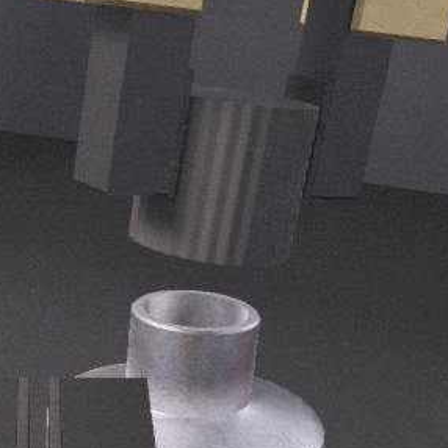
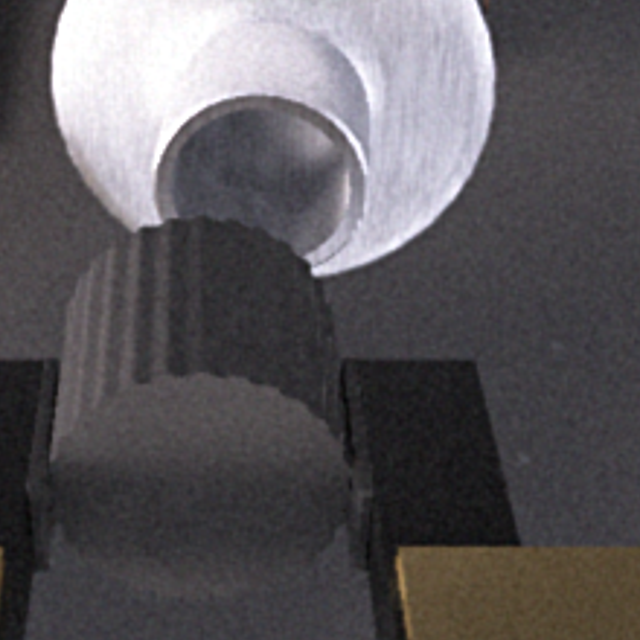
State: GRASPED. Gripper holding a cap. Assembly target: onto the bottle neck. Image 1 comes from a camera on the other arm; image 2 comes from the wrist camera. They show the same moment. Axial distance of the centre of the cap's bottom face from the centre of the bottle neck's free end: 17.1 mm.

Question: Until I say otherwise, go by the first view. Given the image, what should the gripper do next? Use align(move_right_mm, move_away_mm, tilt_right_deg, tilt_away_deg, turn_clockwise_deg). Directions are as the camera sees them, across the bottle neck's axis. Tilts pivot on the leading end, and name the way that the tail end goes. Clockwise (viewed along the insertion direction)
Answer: align(-1.1, 10.6, -4, -3, 0)
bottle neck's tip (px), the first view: (195, 309)
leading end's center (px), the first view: (208, 244)
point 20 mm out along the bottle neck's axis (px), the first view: (205, 216)
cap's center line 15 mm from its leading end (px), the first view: (222, 167)
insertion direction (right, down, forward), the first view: [-0.04, 0.92, 0.39]
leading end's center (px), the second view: (199, 329)
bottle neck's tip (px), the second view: (259, 190)
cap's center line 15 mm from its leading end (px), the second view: (199, 410)
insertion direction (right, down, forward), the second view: [0.09, -0.60, 0.79]
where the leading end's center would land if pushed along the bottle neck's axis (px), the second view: (212, 249)
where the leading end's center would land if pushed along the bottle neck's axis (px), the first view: (199, 327)
